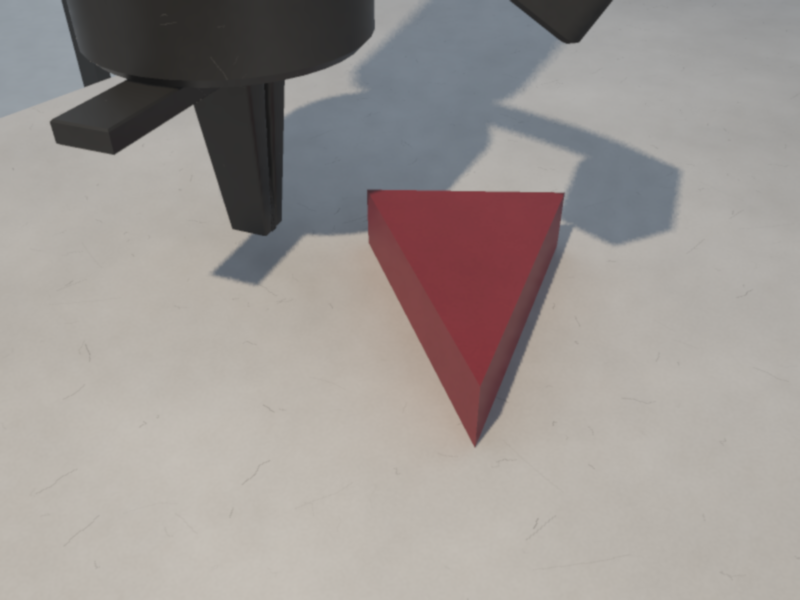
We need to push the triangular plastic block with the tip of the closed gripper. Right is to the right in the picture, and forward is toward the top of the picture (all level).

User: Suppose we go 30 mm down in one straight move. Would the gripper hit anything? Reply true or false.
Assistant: true
